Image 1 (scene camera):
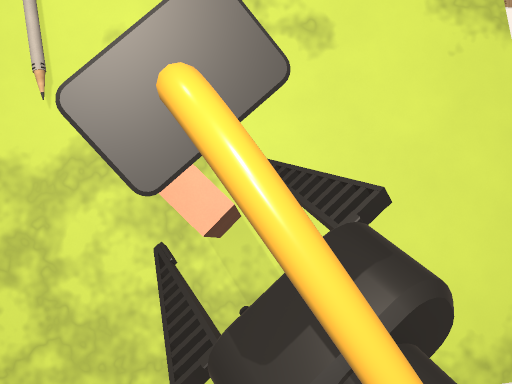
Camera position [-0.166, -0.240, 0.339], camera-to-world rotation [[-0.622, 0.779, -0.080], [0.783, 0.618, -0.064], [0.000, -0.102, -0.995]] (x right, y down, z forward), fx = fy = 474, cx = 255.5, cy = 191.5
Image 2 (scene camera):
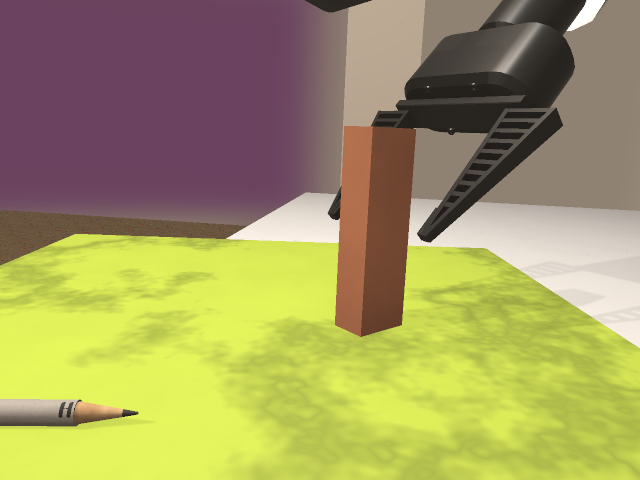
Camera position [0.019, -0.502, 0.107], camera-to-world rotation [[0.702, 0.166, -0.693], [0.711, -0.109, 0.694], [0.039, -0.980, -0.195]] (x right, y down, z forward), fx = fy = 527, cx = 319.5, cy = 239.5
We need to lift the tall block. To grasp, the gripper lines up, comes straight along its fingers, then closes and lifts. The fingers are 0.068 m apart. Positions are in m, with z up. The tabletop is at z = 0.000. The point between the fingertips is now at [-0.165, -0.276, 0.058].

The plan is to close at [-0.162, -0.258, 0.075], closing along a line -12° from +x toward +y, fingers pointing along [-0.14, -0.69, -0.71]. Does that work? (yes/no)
no
